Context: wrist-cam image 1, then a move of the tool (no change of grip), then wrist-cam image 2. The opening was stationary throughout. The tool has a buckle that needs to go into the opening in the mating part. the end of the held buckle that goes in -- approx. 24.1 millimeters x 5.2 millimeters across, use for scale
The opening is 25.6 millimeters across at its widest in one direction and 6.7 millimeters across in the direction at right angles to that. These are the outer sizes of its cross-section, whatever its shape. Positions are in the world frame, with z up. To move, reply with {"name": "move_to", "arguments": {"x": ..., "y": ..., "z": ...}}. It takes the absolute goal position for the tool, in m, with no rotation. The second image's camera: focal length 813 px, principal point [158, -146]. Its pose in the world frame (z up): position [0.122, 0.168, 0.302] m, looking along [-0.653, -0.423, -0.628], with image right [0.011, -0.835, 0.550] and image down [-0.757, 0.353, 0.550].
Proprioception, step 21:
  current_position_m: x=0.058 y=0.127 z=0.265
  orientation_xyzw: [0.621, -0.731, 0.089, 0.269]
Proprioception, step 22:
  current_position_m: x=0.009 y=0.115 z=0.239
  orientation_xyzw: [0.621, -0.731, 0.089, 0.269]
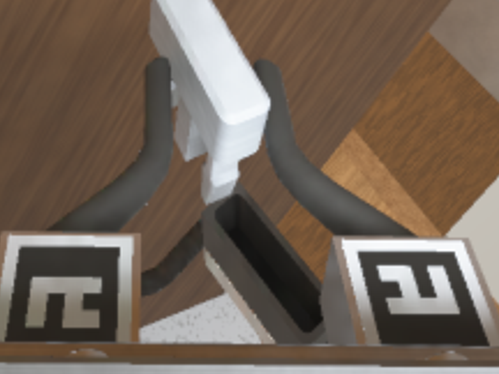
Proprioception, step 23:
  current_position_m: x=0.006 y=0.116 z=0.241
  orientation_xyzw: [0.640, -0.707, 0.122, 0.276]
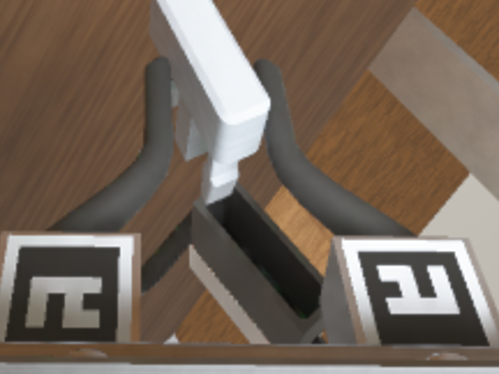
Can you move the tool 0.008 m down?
{"name": "move_to", "arguments": {"x": 0.006, "y": 0.116, "z": 0.233}}
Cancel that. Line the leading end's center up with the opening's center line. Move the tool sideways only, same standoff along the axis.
{"name": "move_to", "arguments": {"x": 0.005, "y": 0.114, "z": 0.261}}
